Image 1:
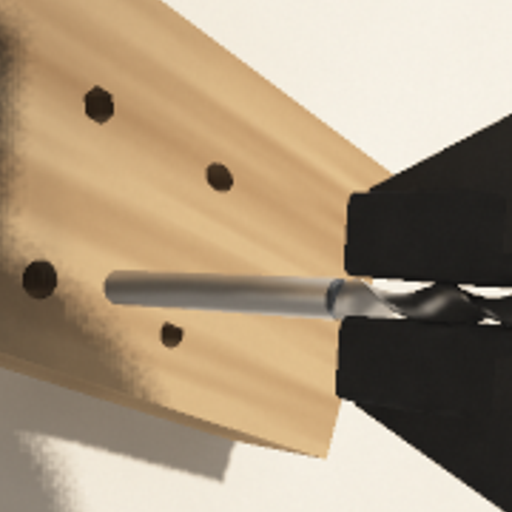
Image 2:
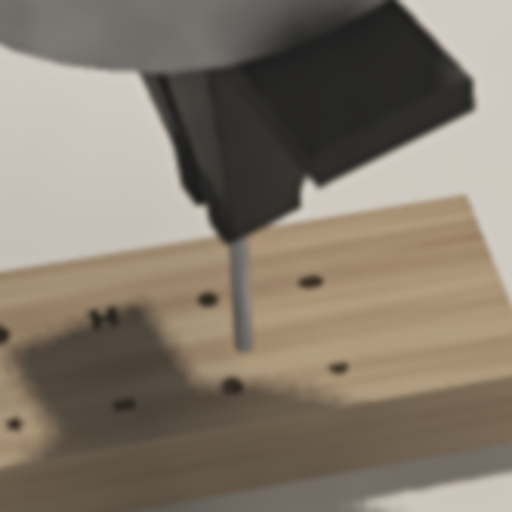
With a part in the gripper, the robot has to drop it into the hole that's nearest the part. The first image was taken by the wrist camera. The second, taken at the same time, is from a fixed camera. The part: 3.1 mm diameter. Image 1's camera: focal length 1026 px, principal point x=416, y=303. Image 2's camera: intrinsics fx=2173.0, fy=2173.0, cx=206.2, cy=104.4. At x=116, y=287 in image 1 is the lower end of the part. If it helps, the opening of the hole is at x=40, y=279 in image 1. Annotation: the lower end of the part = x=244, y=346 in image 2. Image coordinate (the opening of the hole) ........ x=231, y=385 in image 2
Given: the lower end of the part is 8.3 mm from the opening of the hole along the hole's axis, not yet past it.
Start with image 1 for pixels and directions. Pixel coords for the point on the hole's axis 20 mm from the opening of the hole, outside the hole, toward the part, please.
x=186, y=292
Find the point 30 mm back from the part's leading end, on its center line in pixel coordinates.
x=376, y=301
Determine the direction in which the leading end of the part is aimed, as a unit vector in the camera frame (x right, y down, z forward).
[-0.80, -0.04, 0.60]
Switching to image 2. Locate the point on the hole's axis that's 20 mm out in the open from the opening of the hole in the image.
x=230, y=300
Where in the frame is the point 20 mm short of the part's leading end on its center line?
x=239, y=256
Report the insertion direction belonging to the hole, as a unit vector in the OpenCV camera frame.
[0.02, 0.72, 0.69]
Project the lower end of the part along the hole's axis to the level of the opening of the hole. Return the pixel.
x=244, y=381
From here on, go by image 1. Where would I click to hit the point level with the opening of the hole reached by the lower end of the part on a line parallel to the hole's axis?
x=60, y=282
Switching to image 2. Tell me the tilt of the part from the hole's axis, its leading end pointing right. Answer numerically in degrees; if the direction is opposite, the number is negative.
+2
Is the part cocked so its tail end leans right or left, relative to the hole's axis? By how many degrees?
left, 2°
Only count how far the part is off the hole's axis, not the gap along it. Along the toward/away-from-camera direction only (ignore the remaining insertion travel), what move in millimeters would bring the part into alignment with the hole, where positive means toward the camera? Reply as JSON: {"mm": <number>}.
{"mm": 1}
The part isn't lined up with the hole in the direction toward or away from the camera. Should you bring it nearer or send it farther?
Nearer
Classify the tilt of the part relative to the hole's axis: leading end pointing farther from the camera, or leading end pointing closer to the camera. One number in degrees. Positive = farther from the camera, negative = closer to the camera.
-1
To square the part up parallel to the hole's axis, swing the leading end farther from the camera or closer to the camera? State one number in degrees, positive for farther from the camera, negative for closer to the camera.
+1
